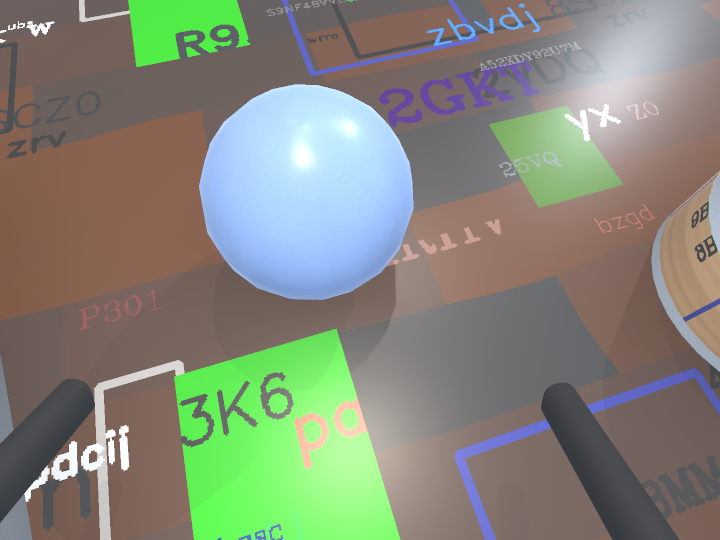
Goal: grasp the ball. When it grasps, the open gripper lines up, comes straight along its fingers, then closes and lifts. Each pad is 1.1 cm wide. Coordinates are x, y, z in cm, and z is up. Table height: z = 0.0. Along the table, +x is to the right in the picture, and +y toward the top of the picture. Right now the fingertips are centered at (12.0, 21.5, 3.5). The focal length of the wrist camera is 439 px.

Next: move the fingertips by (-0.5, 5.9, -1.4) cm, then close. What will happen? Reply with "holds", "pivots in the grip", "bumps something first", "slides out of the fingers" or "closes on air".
holds

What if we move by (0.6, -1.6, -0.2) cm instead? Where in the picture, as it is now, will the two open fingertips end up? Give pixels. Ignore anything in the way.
(109, 467) and (578, 471)

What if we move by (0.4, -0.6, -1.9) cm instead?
(140, 430) and (533, 433)

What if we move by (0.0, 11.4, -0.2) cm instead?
(183, 75) and (480, 78)
